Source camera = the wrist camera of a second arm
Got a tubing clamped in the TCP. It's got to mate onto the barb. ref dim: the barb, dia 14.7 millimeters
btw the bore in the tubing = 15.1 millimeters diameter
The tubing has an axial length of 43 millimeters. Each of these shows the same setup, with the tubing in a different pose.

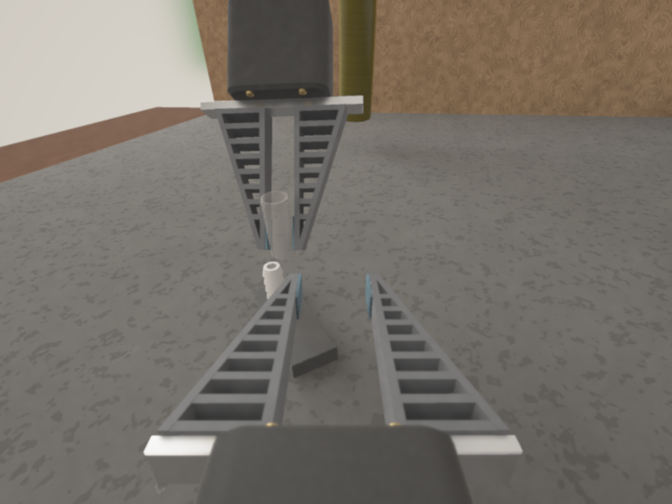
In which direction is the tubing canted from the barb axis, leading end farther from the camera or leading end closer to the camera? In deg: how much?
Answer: 5° farther

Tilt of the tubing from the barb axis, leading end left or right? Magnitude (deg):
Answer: 1° right
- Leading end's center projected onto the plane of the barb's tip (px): (285, 265)

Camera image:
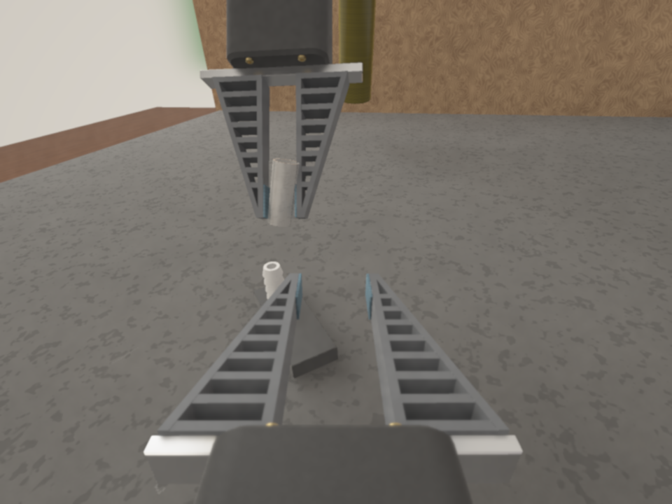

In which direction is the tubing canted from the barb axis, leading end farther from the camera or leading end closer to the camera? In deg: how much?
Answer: 7° closer

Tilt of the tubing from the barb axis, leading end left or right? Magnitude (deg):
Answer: 13° left
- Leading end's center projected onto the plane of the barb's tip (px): (284, 256)

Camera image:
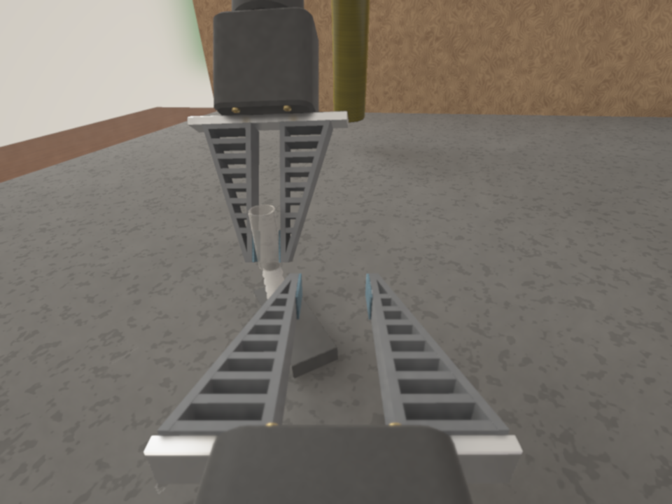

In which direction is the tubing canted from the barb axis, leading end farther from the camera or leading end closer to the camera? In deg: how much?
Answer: 0°

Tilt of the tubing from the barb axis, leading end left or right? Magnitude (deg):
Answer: 0°
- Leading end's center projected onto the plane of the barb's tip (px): (271, 266)

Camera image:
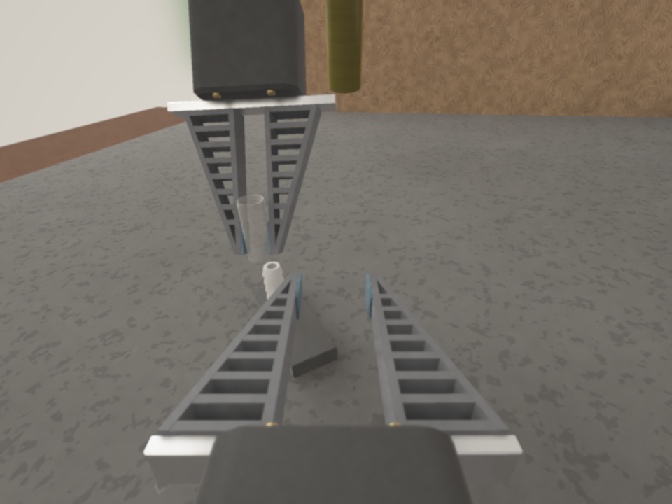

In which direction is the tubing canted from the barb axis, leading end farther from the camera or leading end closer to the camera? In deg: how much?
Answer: 0°

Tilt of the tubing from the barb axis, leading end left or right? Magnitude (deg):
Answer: 0°
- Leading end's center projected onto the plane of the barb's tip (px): (263, 266)

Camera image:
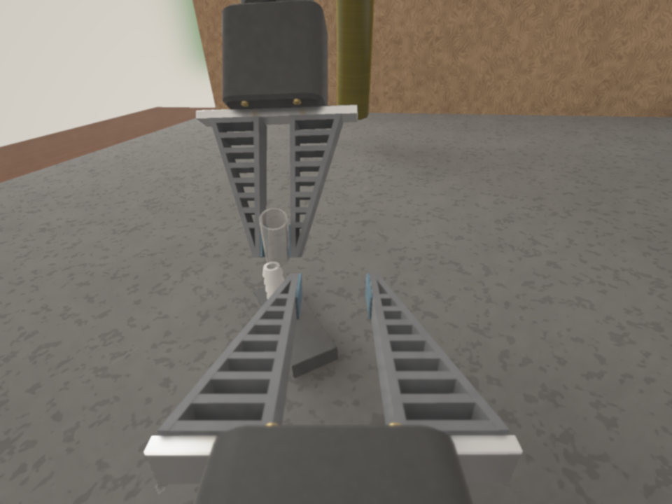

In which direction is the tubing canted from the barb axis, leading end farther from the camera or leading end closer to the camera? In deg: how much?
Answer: 25° farther

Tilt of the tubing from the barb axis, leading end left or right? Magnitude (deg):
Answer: 1° left
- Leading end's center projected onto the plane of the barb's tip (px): (279, 264)

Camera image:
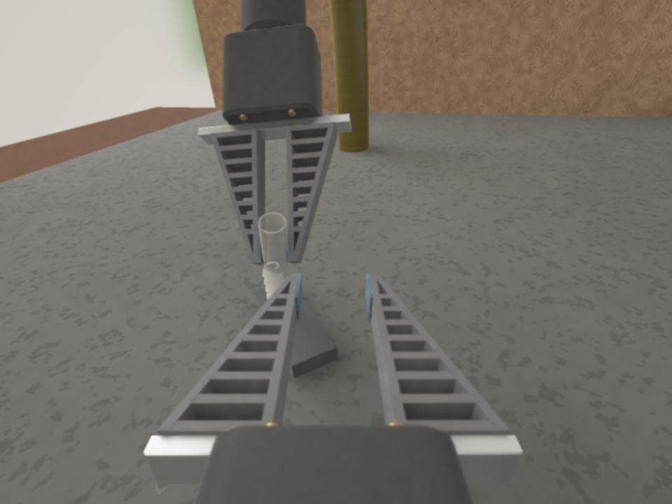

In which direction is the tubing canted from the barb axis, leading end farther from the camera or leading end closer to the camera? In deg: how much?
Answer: 22° farther

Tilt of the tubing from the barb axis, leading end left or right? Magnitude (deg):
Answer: 2° left
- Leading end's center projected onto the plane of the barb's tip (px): (277, 267)

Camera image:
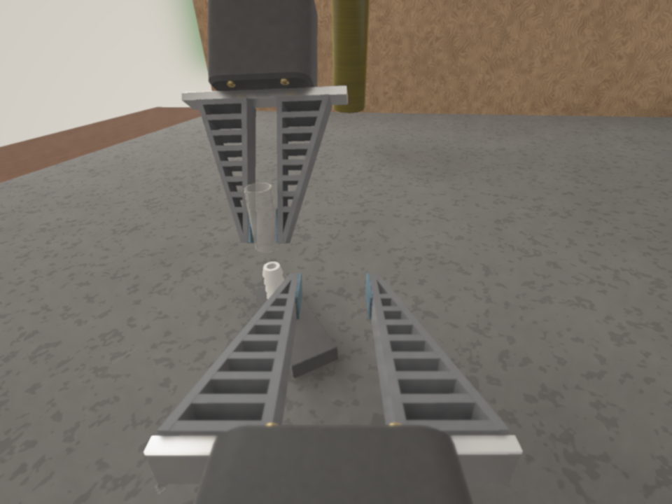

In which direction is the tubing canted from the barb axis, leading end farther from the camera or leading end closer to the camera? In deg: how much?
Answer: 0°

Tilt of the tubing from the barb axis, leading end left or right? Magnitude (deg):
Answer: 0°
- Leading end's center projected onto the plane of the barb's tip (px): (271, 266)

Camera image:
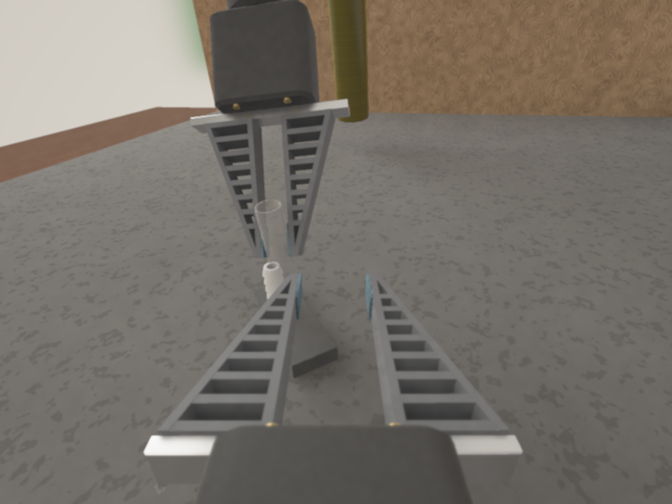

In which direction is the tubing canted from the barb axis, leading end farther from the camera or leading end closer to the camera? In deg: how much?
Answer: 4° farther

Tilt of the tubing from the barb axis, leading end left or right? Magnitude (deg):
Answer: 4° right
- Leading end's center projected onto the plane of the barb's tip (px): (281, 265)
